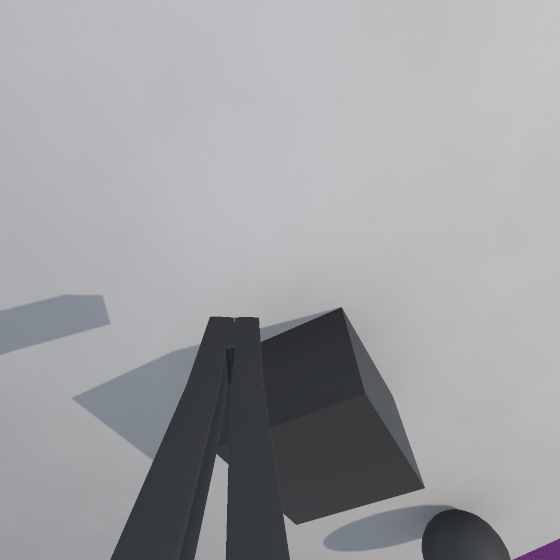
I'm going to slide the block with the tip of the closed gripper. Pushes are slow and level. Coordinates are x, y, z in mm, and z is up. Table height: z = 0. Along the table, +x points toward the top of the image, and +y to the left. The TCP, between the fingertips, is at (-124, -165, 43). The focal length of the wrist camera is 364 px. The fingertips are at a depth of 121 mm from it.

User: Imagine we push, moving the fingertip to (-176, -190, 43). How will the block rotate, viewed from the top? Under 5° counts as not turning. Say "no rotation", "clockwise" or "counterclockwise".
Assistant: no rotation

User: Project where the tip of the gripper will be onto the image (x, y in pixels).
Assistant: (303, 431)

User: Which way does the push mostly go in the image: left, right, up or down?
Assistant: down

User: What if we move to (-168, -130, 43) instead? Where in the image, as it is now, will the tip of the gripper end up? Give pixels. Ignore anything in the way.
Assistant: (154, 421)

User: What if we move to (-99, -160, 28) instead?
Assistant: (219, 247)

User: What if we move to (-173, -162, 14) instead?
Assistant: (240, 374)

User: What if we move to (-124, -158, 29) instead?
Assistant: (217, 310)

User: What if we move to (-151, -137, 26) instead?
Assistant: (175, 359)

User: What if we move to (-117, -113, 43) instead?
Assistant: (68, 320)
